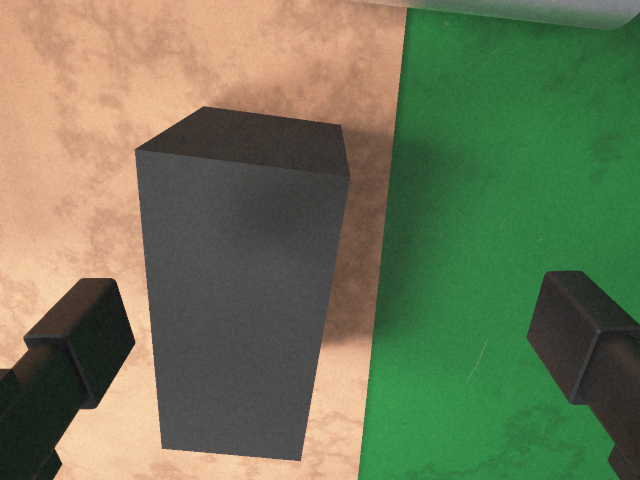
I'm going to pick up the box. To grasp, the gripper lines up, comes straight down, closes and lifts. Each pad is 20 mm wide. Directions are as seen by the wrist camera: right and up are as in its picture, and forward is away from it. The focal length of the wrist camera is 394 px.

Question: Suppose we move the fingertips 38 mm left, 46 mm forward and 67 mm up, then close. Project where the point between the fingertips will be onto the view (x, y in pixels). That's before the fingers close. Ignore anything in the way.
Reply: (227, 113)

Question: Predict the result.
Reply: It slips out as the fingers close.
